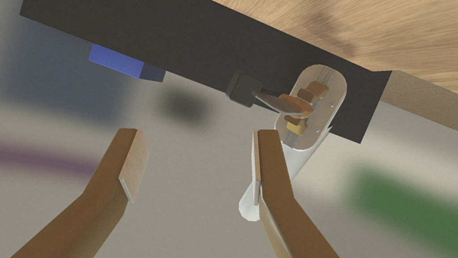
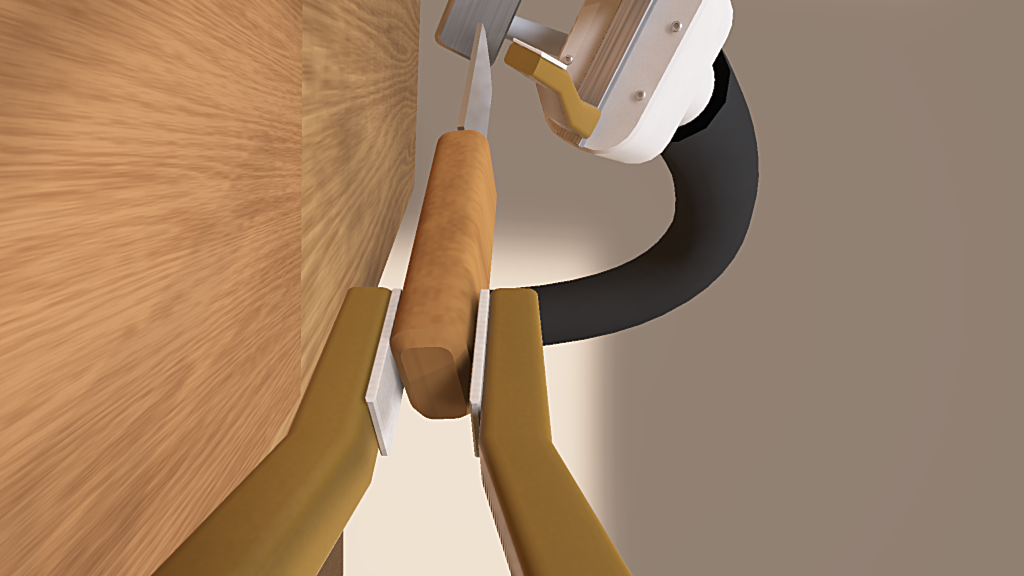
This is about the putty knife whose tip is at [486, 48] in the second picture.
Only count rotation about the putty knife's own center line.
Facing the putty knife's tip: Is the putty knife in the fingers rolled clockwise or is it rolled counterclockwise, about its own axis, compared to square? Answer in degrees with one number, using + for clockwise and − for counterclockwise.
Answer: 6
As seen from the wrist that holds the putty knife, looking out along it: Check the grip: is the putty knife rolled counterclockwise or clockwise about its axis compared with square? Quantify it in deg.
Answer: 6 degrees counterclockwise
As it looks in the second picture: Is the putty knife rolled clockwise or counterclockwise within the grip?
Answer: Counterclockwise
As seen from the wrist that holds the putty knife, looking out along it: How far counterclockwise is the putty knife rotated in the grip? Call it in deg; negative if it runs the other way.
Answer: 6
